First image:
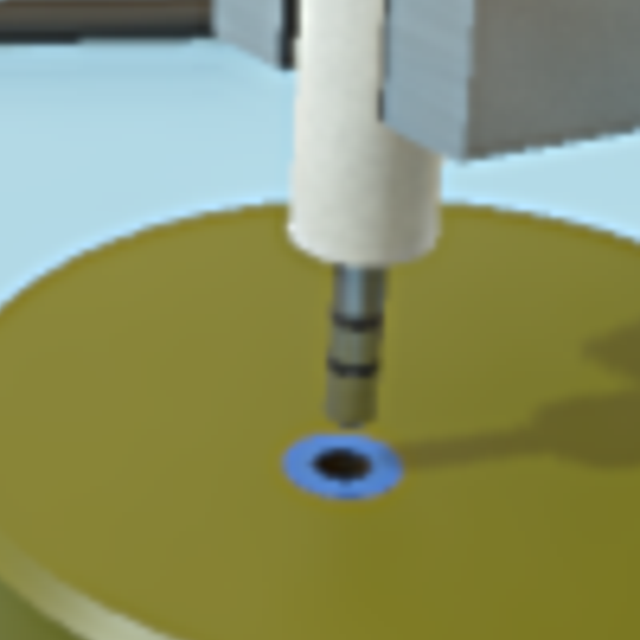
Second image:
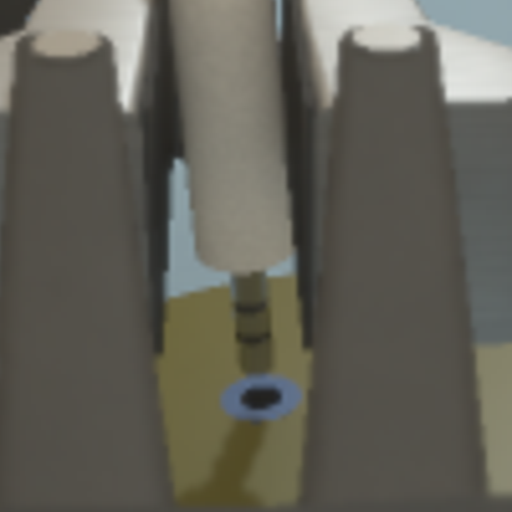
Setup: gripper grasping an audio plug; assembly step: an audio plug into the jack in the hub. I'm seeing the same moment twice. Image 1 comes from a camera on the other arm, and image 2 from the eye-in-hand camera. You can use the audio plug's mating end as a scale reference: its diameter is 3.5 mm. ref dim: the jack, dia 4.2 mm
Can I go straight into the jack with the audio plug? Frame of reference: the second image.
Yes. It's lined up and straight, so push it straight in.
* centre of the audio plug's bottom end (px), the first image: [350, 419]
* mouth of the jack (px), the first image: [342, 465]
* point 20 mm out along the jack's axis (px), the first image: [361, 198]
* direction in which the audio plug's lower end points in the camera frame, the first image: [-0.01, 0.86, 0.51]
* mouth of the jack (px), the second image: [261, 397]
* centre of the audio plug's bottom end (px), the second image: [257, 370]
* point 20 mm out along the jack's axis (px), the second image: [243, 223]
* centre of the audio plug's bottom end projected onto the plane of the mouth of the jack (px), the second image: [260, 399]
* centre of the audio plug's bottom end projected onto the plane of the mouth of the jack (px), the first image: [346, 464]
